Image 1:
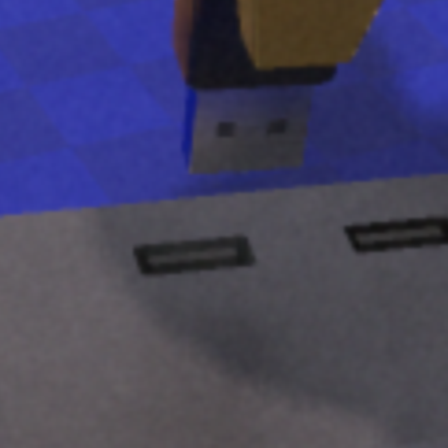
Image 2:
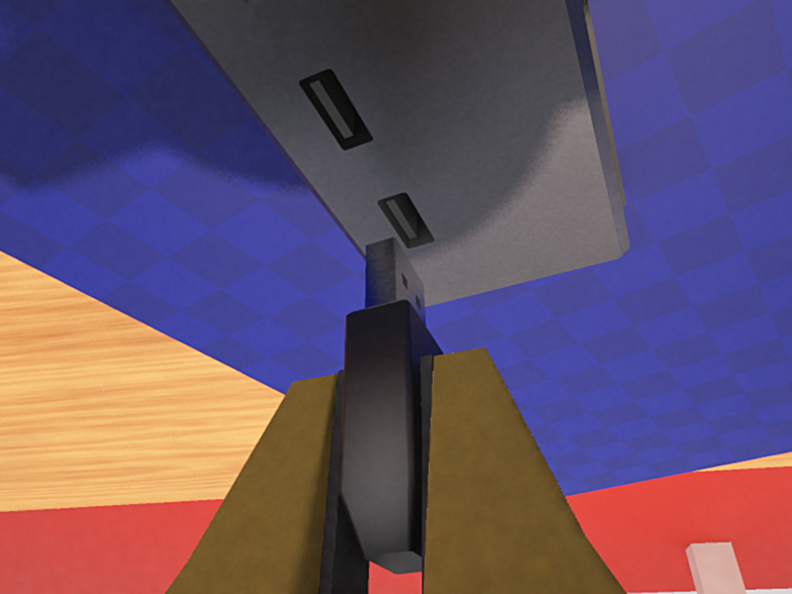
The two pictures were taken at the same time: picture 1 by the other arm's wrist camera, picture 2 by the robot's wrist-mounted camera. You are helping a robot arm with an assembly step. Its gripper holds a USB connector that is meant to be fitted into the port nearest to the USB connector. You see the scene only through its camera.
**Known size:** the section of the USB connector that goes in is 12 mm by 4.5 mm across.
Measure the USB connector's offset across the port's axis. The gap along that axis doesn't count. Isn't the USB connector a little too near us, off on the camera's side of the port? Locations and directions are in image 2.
Yes

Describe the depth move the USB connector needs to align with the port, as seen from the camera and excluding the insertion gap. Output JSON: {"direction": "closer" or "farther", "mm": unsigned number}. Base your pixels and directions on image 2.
{"direction": "farther", "mm": 3.8}

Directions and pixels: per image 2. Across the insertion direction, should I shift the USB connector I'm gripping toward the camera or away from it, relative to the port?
I should shift it away from the camera.

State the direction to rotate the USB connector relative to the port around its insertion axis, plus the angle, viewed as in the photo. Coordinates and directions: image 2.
counterclockwise, 2.3°

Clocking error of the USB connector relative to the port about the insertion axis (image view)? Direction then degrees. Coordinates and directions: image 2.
CW 2.3 deg

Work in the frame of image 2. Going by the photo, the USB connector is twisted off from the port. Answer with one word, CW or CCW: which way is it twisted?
CW

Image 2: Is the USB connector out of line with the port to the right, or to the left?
left
